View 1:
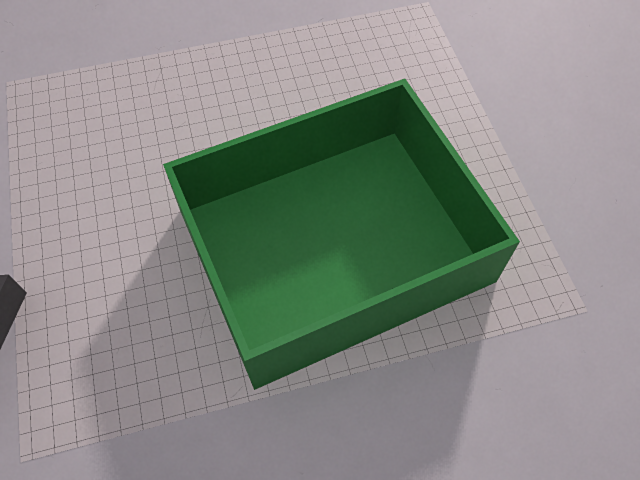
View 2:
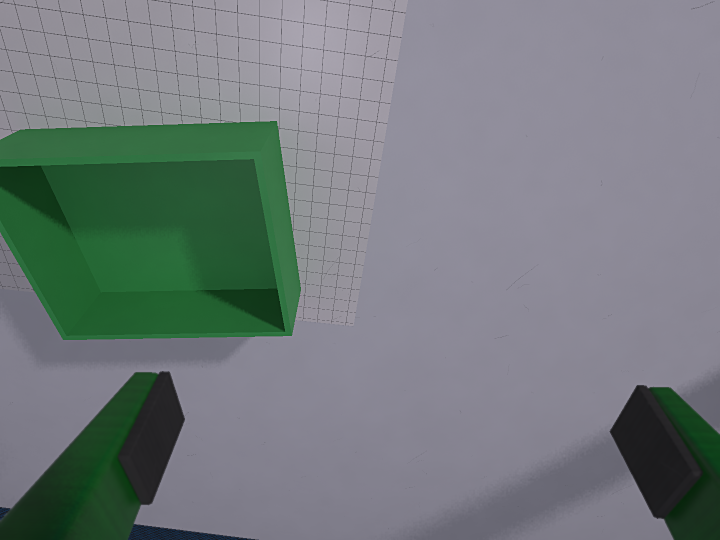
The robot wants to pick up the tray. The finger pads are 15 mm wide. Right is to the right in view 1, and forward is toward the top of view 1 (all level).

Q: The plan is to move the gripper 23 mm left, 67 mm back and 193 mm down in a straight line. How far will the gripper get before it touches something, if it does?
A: All the way
